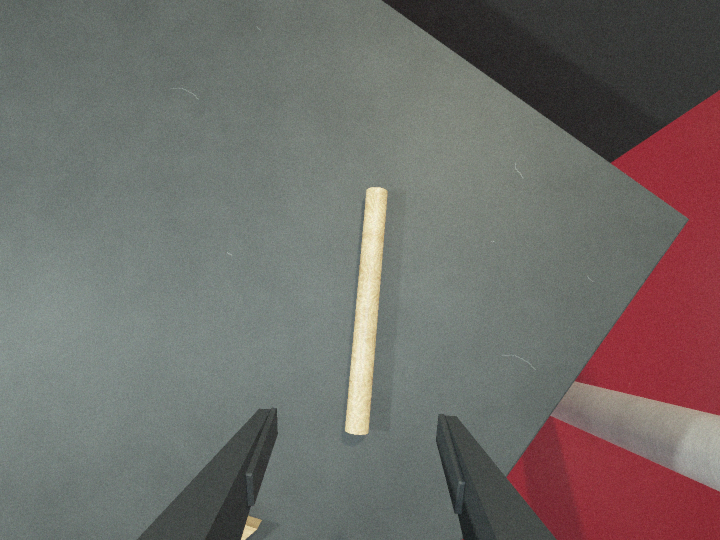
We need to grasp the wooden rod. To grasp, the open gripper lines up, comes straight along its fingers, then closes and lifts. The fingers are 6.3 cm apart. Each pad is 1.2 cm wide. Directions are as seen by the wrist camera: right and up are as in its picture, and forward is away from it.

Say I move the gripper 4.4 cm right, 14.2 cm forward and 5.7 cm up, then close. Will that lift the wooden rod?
No.

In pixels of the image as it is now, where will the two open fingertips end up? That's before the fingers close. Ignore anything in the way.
[374, 273] and [455, 276]

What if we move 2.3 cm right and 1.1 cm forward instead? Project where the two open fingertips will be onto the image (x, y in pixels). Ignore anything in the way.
[336, 409] and [484, 415]

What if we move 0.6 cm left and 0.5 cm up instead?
[263, 407] and [422, 413]

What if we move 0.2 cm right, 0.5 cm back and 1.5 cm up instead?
[280, 386] and [445, 392]

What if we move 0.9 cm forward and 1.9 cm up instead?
[282, 366] and [432, 371]
